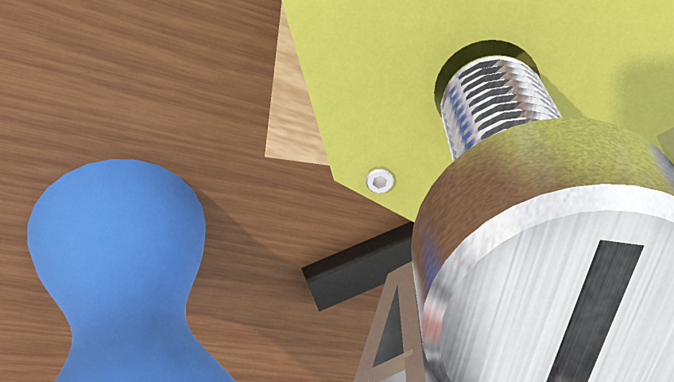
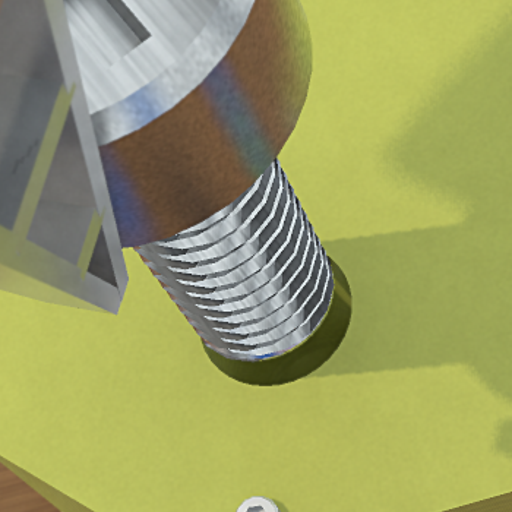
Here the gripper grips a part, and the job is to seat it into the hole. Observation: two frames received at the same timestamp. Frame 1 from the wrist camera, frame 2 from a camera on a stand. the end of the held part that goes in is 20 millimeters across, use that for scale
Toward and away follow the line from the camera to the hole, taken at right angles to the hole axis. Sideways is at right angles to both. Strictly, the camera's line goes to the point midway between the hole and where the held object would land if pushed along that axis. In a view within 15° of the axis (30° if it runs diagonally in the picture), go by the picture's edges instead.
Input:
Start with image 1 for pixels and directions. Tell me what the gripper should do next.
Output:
It's lined up and straight, so guide it straight in.
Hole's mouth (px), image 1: [487, 90]
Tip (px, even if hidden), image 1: [491, 101]
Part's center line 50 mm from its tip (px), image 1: [551, 249]
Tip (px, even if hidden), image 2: [262, 294]
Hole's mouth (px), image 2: [274, 312]
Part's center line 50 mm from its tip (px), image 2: [126, 75]
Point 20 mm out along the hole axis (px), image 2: [229, 241]
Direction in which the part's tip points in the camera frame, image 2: [0.27, 0.39, 0.88]
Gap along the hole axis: 0.0055 m
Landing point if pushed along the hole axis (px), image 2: [274, 312]
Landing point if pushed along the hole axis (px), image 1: [487, 90]
